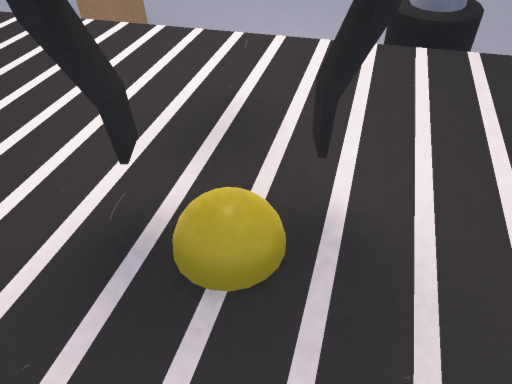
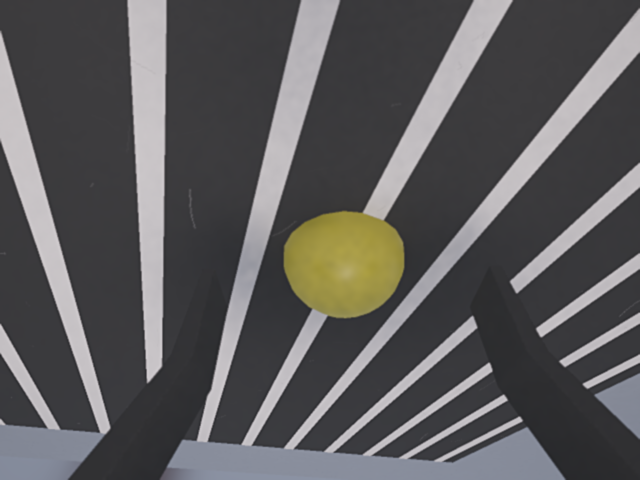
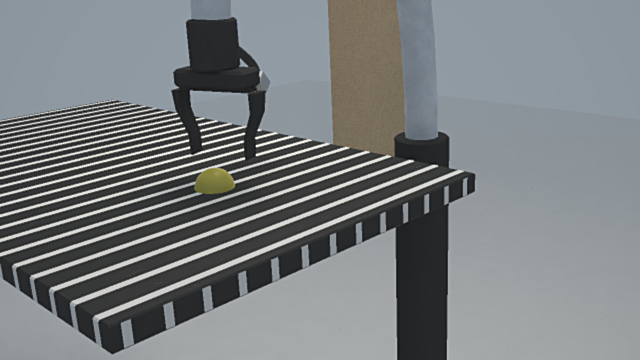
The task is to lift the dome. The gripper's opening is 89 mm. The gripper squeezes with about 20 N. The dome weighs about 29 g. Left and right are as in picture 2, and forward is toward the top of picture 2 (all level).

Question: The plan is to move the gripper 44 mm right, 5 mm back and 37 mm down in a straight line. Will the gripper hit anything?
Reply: Yes.
